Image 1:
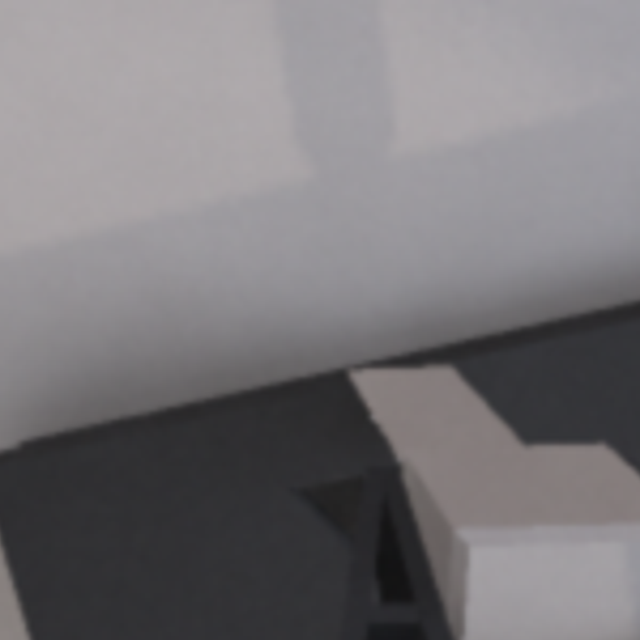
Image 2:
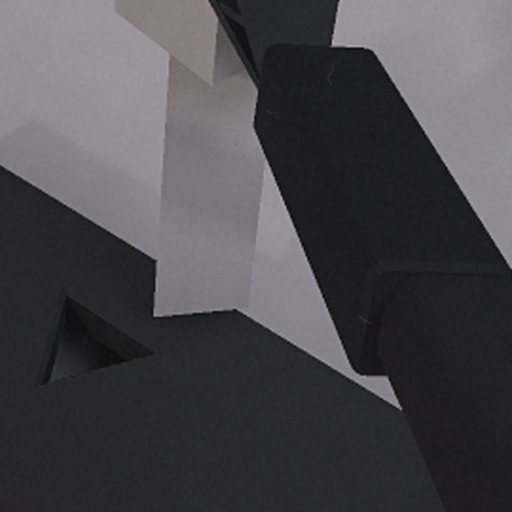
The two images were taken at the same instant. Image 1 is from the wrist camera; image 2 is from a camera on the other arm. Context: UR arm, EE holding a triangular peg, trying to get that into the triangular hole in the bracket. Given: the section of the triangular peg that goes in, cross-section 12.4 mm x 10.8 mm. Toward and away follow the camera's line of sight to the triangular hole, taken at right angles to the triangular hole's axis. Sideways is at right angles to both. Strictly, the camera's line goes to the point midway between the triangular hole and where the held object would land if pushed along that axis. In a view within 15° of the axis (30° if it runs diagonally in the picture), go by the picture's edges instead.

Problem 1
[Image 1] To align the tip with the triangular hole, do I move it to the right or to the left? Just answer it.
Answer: Left

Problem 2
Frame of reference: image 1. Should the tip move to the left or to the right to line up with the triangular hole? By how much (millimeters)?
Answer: Left, 10.1 mm

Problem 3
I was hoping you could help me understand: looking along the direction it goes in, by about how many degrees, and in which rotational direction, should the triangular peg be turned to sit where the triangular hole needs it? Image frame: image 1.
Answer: 12° counterclockwise

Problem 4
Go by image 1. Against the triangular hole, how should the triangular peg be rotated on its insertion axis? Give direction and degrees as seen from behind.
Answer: Anticlockwise 12°

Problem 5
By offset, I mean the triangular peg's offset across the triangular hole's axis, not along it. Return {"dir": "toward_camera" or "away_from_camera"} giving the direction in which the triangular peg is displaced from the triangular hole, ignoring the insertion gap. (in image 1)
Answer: {"dir": "toward_camera"}

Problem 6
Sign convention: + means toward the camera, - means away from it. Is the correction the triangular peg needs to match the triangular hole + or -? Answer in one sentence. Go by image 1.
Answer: The correction is -.
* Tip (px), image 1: (397, 396)
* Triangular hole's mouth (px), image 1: (364, 509)
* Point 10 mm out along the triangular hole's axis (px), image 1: (378, 539)
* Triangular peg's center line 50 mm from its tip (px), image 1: (514, 562)
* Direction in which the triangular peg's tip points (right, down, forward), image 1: [0.03, -0.34, 0.94]
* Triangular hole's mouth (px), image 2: (88, 339)
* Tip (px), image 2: (195, 293)
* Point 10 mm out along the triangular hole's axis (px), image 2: (89, 285)
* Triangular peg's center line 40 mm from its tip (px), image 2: (216, 53)
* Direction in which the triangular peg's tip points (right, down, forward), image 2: [-0.03, 0.78, 0.63]
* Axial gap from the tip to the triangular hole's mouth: 1.4 mm
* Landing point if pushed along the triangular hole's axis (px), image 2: (195, 300)
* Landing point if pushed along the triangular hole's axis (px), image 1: (394, 393)

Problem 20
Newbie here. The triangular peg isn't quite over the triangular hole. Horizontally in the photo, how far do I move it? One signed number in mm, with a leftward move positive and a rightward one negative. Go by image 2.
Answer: +13.6 mm

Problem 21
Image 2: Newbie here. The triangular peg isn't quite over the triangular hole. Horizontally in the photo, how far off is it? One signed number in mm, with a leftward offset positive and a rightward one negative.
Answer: -13.6 mm

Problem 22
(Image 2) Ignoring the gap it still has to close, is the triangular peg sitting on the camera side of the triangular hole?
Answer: No
